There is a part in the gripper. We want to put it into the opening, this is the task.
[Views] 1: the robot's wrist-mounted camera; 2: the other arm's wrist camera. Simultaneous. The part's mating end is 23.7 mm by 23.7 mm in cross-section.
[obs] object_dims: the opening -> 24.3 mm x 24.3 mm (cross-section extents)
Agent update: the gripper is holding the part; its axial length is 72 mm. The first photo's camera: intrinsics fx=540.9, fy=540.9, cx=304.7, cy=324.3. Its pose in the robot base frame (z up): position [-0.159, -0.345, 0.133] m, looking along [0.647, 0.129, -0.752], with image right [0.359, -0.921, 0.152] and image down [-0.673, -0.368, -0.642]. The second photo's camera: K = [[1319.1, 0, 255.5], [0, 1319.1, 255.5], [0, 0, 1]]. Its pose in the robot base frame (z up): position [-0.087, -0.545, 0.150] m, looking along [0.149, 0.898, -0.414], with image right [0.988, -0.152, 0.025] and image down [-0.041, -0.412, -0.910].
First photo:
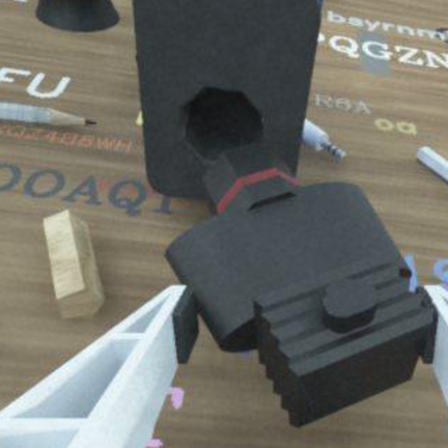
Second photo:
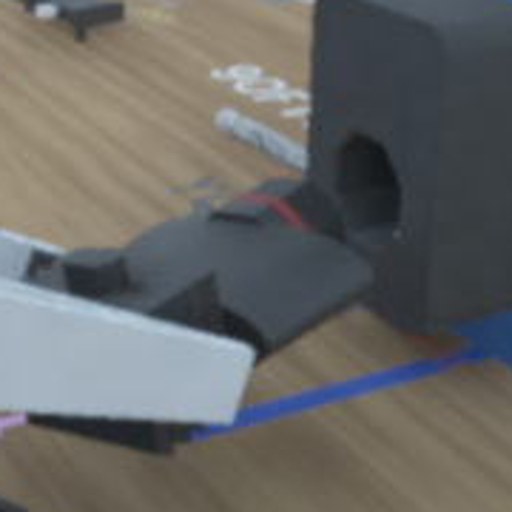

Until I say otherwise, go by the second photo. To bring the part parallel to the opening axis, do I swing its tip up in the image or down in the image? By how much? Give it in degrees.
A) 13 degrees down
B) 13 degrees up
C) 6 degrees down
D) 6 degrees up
A

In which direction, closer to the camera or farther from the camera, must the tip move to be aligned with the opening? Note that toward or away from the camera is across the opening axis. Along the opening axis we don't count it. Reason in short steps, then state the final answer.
The second photo: tip at [300, 229], opening at [365, 191]
The first photo: tip at [242, 179], opening at [222, 129]
Let g be the gap along the axis, d the offset away from the second photo's camera, and s the offset downward in the second photo
s ≈ 5.1 mm
In the second photo it looks 14.9 mm out along the axis: 0.83 g + 0.55 d - 0.01 s = 14.9
In the first photo it looks 7.8 mm across the axis (right is positive): -0.84 d + 0.54 s = 7.8
Solving: g = 22.0 mm, d = -6.0 mm
Answer: Farther

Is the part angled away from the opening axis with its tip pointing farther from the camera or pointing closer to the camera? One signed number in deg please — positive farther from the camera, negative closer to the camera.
22
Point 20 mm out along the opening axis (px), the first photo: [216, 166]
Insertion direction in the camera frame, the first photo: [-0.01, -0.76, 0.65]
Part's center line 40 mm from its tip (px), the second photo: [187, 303]
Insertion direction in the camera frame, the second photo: [0.86, -0.19, 0.47]
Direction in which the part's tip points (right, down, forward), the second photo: [0.56, -0.36, 0.75]
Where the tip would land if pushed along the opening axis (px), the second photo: [384, 211]
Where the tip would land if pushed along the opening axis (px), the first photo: [246, 138]

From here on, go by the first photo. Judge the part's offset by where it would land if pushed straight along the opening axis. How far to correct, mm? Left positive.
7.7 mm

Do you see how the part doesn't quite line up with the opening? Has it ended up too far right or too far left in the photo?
It's ended up too far right.

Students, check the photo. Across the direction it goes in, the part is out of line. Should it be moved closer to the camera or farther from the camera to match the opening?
Closer

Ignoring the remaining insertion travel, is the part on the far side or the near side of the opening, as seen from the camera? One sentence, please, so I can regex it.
It is on the far side.

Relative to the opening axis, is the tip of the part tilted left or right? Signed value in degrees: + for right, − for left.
-25

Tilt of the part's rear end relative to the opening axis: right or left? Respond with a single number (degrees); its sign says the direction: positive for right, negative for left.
25
